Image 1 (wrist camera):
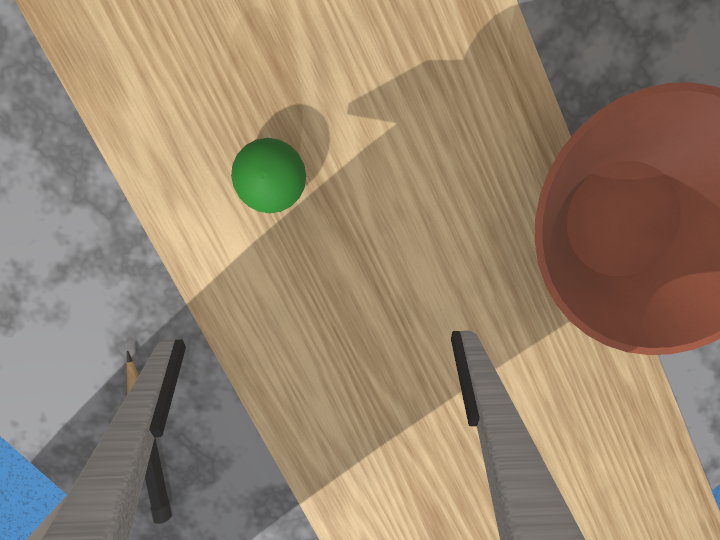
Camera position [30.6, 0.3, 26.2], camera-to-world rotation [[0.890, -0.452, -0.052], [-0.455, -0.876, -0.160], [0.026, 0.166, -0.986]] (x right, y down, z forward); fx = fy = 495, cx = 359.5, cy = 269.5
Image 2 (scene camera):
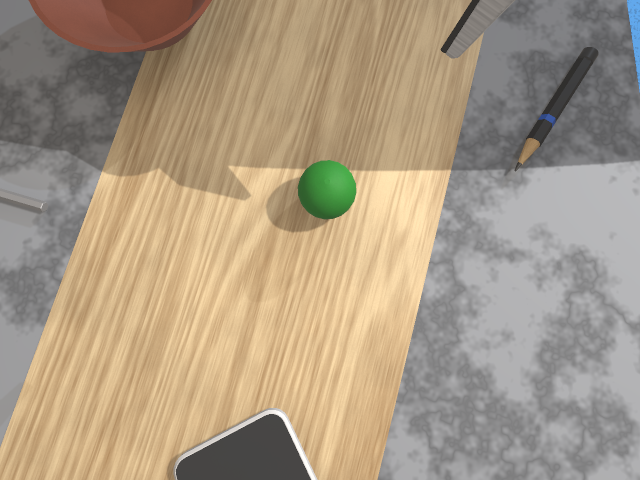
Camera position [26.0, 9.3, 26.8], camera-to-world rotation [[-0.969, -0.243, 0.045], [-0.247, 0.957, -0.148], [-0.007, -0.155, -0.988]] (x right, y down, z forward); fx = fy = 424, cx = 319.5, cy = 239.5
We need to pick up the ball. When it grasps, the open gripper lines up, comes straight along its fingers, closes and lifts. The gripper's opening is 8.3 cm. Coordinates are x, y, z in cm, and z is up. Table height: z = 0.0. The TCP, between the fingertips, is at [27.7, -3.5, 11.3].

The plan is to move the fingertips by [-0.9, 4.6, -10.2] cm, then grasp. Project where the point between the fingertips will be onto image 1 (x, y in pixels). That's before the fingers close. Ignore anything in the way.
[271, 207]

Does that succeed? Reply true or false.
false

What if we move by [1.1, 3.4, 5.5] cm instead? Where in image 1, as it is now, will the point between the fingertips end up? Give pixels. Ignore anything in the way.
[269, 250]

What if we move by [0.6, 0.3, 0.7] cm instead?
[330, 329]

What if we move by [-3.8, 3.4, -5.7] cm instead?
[208, 268]

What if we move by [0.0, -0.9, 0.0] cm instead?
[331, 362]

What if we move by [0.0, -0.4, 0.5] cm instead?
[323, 354]

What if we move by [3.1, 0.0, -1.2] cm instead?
[402, 286]

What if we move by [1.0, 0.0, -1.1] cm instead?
[348, 315]

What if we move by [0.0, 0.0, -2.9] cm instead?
[323, 314]
